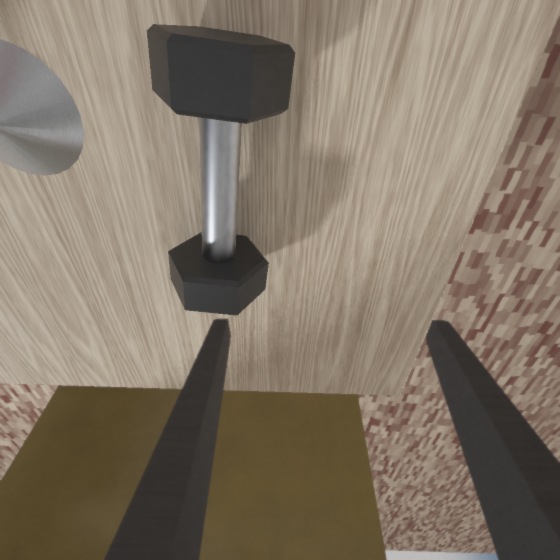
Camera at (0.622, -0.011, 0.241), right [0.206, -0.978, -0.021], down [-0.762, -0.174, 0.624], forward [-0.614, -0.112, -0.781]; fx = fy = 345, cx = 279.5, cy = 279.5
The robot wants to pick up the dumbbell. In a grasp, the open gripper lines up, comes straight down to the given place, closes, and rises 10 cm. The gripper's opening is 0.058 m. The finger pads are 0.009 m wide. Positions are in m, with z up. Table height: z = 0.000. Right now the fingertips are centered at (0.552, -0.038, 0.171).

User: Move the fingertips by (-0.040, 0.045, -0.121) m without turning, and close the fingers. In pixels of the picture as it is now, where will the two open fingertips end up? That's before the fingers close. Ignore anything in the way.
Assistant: (177, 217) and (270, 217)

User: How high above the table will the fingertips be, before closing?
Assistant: 0.050 m

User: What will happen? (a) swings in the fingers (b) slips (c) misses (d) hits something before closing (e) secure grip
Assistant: c

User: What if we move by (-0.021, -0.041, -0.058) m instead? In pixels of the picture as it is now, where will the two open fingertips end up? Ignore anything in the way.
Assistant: (327, 282) and (451, 282)

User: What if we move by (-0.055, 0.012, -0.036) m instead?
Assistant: (201, 347) and (325, 348)

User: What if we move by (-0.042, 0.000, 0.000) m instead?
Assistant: (216, 403) and (374, 405)

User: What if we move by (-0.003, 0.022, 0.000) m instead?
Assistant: (154, 323) and (353, 324)

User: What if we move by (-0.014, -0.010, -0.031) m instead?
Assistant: (262, 298) and (411, 298)

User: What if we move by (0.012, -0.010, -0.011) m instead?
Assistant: (270, 279) and (466, 280)

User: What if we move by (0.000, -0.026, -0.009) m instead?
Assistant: (313, 319) and (495, 320)

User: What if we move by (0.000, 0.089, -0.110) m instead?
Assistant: (87, 143) and (199, 143)
